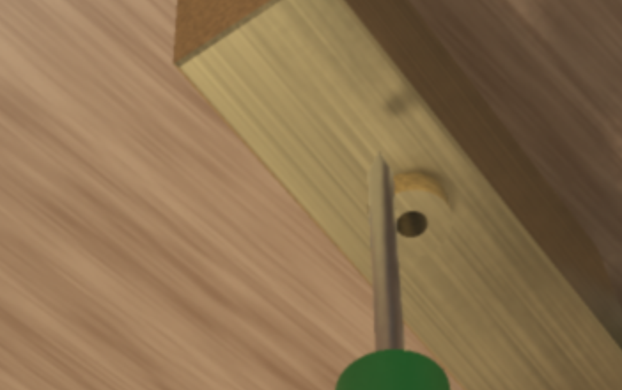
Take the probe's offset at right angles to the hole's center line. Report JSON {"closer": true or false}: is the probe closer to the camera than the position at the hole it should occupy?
{"closer": true}

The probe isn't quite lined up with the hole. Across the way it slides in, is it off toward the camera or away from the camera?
toward

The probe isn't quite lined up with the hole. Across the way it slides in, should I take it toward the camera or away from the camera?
away

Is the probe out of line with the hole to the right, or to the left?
left

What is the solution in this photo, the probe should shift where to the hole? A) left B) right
B

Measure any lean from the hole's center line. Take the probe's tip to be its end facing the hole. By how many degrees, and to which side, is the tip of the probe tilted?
4° to the right

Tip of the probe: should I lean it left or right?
Left.
